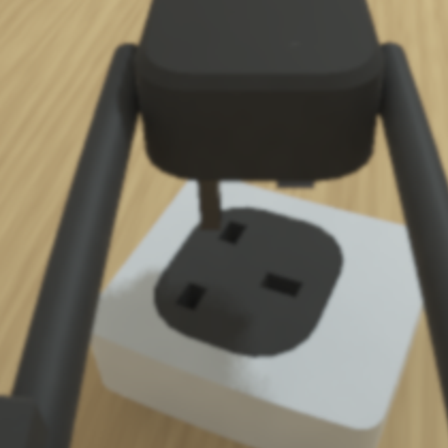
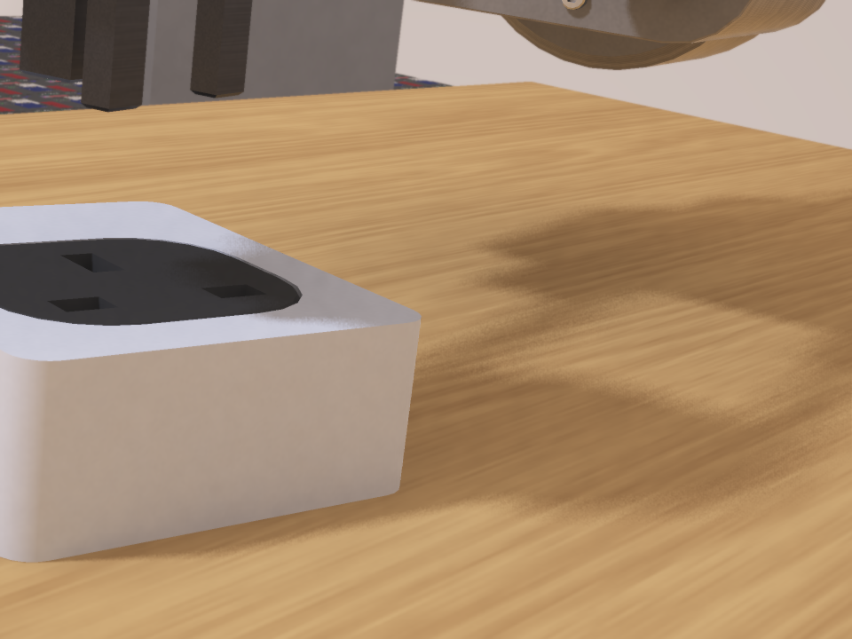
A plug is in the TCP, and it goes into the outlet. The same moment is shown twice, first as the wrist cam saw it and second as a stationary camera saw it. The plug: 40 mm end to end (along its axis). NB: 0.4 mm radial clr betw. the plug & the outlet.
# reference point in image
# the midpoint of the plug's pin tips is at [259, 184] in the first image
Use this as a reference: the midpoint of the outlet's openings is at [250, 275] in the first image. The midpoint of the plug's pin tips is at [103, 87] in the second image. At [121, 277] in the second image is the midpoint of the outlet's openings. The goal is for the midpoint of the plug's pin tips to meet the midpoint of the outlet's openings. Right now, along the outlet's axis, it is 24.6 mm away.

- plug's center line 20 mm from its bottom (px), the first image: [259, 106]
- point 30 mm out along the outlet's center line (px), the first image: [249, 177]
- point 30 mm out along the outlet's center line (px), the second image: [140, 45]
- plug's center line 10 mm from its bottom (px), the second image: [108, 6]
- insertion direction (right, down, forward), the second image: [-0.12, 0.96, 0.27]
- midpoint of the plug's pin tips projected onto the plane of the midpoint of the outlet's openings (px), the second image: [89, 279]
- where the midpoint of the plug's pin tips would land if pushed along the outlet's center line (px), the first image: [259, 261]

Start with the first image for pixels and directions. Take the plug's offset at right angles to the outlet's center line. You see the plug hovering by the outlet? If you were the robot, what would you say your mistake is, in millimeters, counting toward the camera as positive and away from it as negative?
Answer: -4.1 mm

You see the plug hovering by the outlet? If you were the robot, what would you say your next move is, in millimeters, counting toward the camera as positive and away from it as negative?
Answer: +4.1 mm

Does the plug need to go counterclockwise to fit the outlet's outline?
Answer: No

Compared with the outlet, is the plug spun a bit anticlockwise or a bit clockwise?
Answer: anticlockwise
